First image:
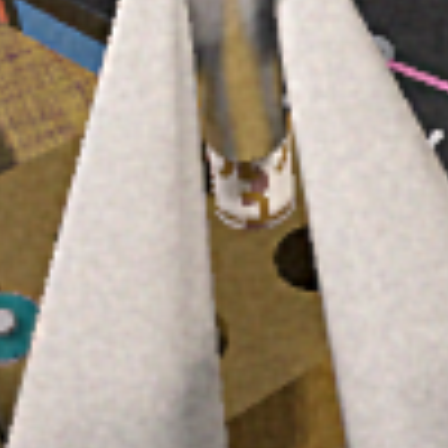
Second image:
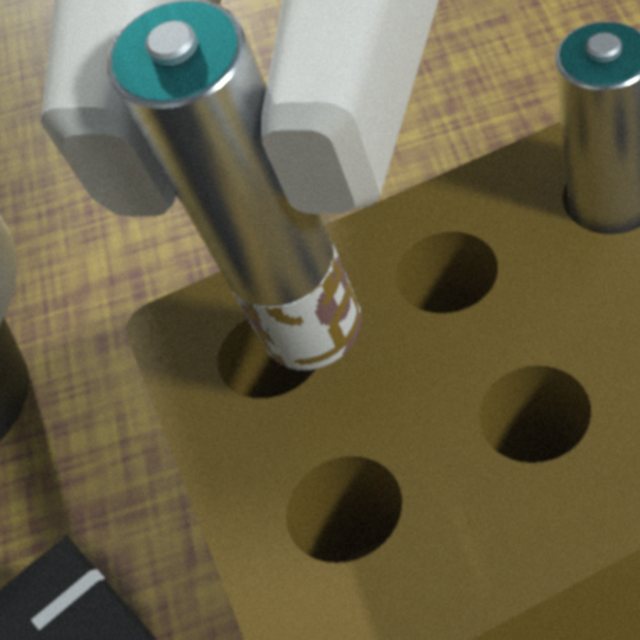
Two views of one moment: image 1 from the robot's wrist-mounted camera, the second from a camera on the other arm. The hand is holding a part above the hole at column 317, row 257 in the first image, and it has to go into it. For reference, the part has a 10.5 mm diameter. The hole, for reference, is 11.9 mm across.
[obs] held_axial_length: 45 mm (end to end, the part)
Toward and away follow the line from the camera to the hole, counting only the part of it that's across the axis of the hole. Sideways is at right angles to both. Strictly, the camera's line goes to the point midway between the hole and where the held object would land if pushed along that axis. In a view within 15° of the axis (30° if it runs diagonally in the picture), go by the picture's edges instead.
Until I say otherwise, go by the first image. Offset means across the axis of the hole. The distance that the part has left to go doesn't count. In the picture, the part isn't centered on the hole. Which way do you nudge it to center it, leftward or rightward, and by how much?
Rightward, 7.6 mm
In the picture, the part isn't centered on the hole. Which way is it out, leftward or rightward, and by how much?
Leftward, 7.6 mm
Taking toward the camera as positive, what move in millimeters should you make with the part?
3.0 mm
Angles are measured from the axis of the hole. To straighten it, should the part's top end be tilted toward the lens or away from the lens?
Toward the lens, 7 degrees.
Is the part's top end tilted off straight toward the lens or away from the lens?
Away from the lens, 7 degrees.
